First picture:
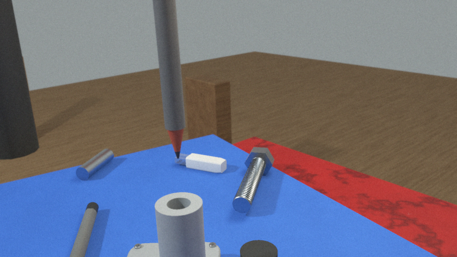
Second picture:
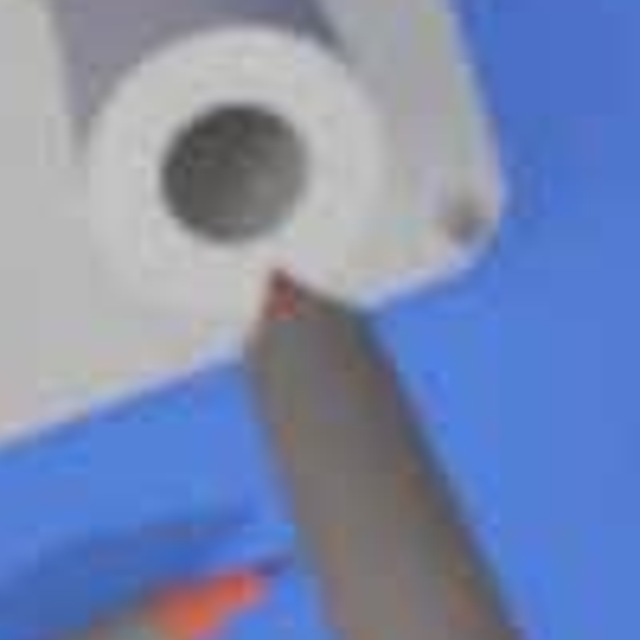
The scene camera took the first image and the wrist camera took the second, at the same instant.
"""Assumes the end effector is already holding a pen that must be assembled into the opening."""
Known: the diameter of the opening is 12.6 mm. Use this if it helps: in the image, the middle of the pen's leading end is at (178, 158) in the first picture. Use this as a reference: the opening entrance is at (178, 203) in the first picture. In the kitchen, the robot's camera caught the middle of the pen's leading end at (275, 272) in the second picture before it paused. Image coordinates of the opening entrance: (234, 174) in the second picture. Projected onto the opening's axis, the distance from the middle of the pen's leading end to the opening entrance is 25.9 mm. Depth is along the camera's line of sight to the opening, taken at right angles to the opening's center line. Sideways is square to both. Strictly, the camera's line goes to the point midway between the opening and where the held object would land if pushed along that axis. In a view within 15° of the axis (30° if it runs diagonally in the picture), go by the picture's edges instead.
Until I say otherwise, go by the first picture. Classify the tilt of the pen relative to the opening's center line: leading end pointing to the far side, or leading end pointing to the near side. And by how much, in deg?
Far side, 1°
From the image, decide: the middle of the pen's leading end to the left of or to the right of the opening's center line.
Right
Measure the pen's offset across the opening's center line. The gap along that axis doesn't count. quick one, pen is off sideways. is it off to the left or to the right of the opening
to the right
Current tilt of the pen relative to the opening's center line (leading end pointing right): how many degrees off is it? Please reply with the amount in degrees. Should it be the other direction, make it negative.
1
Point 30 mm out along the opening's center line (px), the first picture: (174, 150)
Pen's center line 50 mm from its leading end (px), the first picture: (169, 59)
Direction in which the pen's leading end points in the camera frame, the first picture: [0.04, 0.94, 0.34]
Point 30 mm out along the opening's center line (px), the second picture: (280, 313)
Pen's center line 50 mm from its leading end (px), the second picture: (404, 588)
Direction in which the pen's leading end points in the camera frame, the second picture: [-0.02, -0.51, 0.86]
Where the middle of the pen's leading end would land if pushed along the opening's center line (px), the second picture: (235, 156)
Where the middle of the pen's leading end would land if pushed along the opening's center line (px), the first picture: (181, 203)
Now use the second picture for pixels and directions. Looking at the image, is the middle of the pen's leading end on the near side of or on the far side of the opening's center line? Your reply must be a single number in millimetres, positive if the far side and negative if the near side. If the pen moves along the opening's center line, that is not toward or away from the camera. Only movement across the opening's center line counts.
-1.5
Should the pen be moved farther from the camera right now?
Yes
